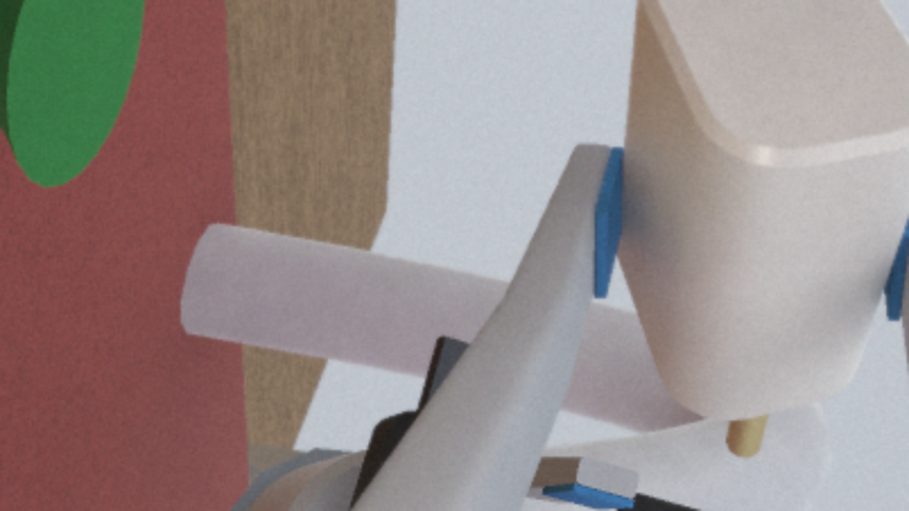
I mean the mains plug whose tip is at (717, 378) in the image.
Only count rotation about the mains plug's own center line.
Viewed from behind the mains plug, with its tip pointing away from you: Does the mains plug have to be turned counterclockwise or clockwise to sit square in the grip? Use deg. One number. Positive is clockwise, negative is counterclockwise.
23

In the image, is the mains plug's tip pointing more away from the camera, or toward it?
away
